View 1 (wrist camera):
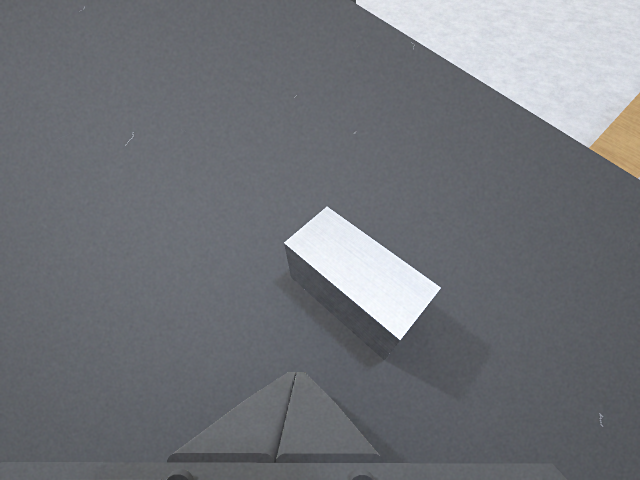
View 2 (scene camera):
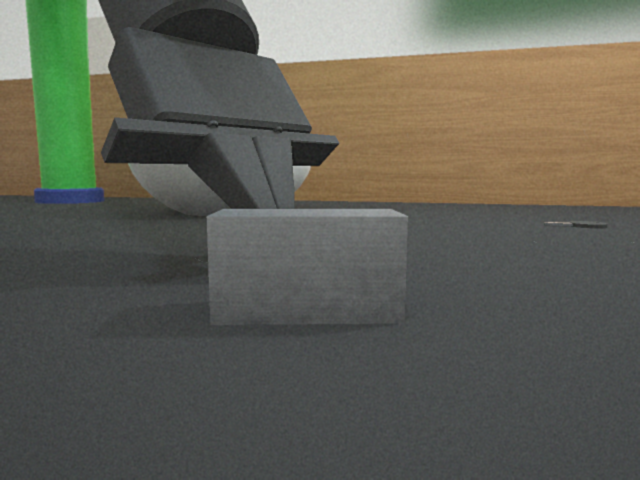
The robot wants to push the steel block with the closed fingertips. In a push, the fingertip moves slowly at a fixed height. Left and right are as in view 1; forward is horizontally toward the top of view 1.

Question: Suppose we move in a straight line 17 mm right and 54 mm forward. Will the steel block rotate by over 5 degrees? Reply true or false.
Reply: true
